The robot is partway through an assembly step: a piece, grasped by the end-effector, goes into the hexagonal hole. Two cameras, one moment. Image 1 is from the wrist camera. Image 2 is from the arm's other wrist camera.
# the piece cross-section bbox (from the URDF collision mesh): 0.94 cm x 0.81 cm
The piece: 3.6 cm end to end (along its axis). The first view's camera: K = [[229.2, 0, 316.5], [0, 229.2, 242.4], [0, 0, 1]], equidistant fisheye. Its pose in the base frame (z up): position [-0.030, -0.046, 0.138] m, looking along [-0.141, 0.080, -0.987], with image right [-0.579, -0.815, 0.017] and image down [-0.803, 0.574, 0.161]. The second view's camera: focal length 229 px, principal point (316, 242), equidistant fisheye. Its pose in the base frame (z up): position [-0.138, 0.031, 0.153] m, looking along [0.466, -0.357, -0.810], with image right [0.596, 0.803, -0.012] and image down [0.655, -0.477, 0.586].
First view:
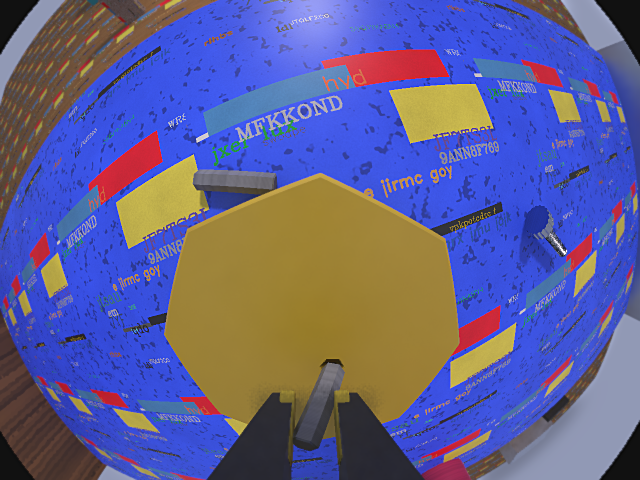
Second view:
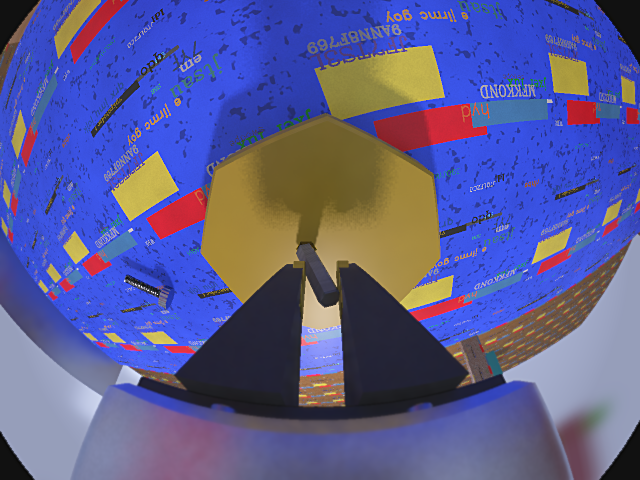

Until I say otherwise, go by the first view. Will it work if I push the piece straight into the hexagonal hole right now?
No. Swing the piece's rear end 19° to the right and 4° toward the viewer, pivoting on its tip. Roll it 2° clockwise, as seen from its rear end. Move the piece 1 mm to the left. Then guide it straight in.
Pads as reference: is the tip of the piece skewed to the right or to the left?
Right
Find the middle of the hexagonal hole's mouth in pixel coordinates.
(331, 367)
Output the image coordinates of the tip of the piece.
(333, 369)
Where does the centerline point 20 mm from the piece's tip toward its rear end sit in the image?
(319, 407)
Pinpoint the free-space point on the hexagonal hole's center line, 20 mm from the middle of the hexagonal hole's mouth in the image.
(336, 403)
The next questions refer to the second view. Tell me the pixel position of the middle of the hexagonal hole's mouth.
(306, 249)
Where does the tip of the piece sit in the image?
(304, 250)
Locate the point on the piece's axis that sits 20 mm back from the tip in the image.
(317, 274)
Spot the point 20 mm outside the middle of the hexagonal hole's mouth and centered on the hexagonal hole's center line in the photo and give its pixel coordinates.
(304, 277)
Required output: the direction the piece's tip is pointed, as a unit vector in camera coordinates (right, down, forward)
[-0.30, -0.47, 0.83]
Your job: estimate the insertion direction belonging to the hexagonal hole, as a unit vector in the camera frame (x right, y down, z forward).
[0.01, -0.59, 0.81]
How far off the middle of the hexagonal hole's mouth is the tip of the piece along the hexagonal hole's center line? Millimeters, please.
1 mm
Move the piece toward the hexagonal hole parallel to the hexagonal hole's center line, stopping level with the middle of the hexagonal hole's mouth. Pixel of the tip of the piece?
(305, 249)
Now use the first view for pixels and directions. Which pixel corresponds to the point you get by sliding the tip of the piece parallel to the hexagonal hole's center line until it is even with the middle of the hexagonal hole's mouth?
(333, 367)
